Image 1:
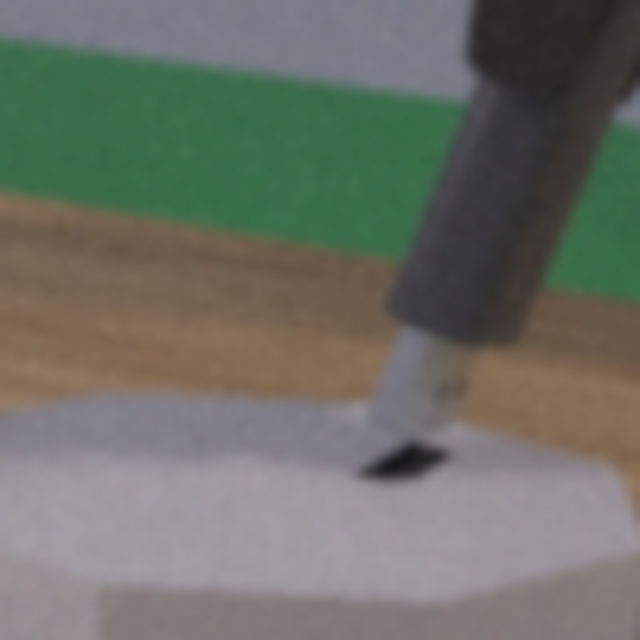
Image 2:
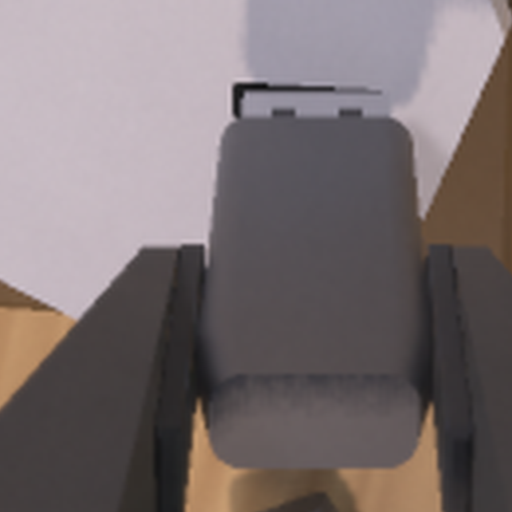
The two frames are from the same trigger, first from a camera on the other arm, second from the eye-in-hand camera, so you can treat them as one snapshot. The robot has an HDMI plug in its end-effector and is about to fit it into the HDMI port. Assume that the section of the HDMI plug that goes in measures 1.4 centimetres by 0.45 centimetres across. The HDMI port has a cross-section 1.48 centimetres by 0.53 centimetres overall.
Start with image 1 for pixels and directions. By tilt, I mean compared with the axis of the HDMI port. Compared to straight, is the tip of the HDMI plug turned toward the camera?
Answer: Yes
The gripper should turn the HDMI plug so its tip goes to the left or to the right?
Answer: So the tip goes to the right.
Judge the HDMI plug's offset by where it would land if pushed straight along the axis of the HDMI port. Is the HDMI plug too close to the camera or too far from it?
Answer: Too far
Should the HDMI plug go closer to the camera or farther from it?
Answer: Closer
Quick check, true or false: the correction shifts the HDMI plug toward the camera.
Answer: True
